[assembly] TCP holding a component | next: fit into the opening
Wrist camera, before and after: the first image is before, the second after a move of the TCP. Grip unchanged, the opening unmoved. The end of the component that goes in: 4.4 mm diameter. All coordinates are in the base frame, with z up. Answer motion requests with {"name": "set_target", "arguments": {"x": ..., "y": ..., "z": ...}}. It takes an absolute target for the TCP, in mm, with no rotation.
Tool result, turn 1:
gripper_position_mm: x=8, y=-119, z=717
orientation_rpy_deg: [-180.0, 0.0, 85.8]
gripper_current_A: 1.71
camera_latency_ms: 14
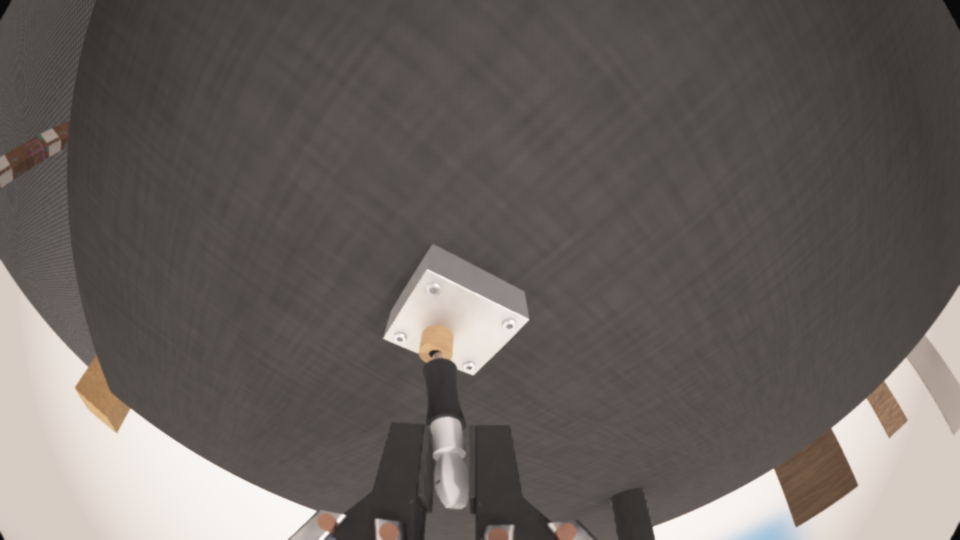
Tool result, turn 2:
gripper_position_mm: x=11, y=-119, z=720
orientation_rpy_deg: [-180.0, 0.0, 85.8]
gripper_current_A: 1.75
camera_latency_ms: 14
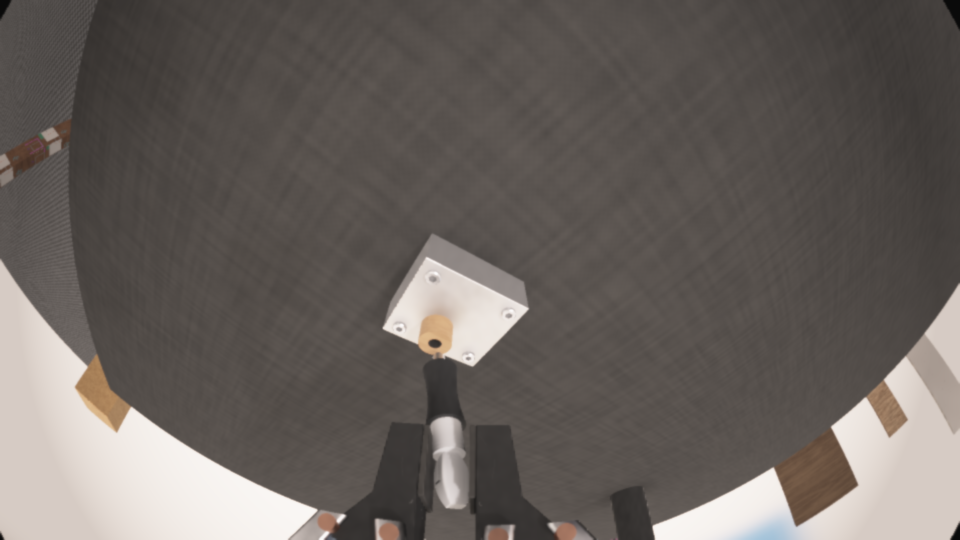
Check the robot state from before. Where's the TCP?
x=11, y=-119, z=720

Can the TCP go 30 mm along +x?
{"name": "set_target", "arguments": {"x": 41, "y": -119, "z": 720}}

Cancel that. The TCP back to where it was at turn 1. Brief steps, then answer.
Now at x=11, y=-119, z=720
Move by x=-3, y=0, z=-3
x: 11 - 3 = 8
y: -119 + 0 = -119
z: 720 - 3 = 717
Answer: {"name": "set_target", "arguments": {"x": 8, "y": -119, "z": 717}}
